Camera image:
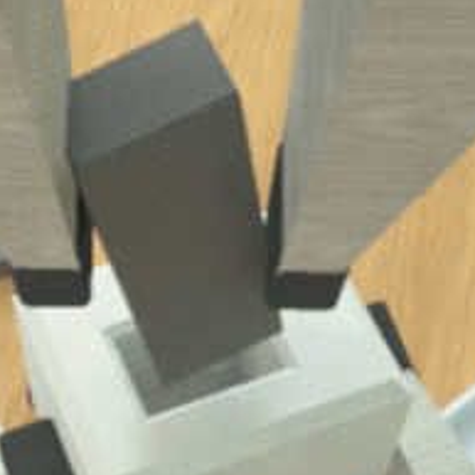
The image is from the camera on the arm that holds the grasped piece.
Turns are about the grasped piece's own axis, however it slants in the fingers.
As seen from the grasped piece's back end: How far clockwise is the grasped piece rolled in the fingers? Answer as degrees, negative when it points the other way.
-24

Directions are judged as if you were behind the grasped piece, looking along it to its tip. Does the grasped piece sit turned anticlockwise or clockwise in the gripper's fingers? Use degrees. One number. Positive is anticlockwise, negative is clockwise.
24

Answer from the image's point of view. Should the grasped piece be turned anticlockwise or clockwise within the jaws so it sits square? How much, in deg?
Clockwise, 24°

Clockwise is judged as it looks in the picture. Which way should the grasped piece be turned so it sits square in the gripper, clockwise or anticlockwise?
Clockwise
